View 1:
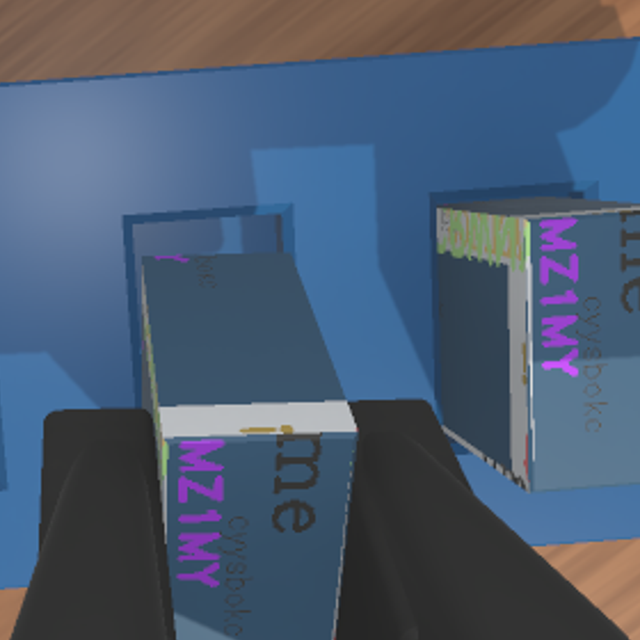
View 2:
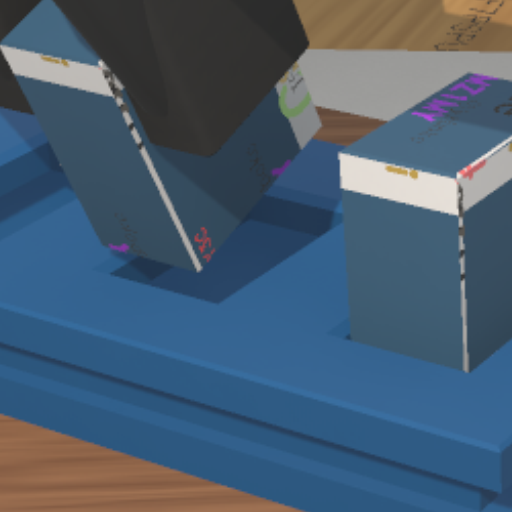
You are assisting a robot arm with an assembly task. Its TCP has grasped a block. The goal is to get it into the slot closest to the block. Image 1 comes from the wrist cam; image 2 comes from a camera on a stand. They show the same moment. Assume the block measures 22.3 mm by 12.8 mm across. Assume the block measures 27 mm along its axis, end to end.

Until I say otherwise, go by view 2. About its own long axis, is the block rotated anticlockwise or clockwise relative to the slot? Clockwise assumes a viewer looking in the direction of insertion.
clockwise

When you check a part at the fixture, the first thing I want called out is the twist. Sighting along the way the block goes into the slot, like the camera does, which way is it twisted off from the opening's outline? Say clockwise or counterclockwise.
clockwise

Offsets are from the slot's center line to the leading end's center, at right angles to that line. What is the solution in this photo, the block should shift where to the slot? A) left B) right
B

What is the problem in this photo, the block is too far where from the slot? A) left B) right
A

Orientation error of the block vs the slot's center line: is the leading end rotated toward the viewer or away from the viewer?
away

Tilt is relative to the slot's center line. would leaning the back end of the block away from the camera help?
yes
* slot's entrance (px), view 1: [215, 343]
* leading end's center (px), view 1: [212, 363]
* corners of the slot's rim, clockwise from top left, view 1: [132, 224], [283, 213], [295, 458], [149, 469]
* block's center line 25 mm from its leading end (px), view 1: [249, 546]
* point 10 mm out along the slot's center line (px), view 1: [230, 361]
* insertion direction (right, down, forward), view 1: [-0.03, -0.15, 0.99]
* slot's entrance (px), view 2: [232, 237]
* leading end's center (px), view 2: [214, 187]
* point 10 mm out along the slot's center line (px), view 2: [224, 148]
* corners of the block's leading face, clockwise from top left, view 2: [228, 106], [322, 127], [199, 274], [103, 247]
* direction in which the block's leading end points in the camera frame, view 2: [0.23, 0.71, 0.67]
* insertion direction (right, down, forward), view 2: [0.02, 0.90, 0.43]
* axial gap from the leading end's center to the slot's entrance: 5.8 mm
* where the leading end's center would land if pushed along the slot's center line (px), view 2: [219, 237]
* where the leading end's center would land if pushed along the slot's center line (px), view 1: [204, 352]

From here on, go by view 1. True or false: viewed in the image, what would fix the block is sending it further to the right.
True

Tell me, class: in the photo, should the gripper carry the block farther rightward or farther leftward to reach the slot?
It should carry it farther rightward.
